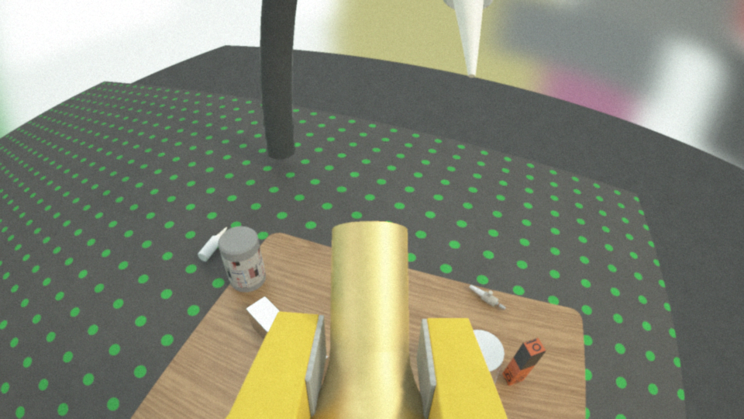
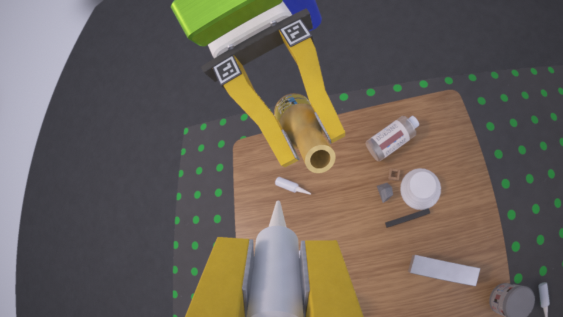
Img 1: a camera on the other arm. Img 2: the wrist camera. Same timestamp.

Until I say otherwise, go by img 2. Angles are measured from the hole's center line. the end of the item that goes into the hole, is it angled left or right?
right
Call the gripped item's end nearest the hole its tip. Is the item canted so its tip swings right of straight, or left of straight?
Right
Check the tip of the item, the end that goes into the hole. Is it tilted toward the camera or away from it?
Away from it
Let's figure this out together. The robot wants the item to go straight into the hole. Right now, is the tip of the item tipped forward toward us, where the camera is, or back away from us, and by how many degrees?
Back away from us, 6 degrees.
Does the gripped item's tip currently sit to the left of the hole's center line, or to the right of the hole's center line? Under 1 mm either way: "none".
Left
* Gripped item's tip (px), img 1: [471, 75]
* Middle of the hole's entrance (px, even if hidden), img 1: [369, 230]
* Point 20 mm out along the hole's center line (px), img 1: [370, 149]
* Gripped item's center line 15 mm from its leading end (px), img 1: [469, 26]
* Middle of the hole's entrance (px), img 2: [320, 159]
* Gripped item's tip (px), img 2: [278, 202]
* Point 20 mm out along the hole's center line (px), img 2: [330, 178]
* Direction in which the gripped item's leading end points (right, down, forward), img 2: [0.00, -0.38, 0.92]
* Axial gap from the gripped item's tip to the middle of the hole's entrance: 34.4 mm
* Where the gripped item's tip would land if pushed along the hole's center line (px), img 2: [270, 164]
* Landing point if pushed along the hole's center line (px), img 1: [489, 217]
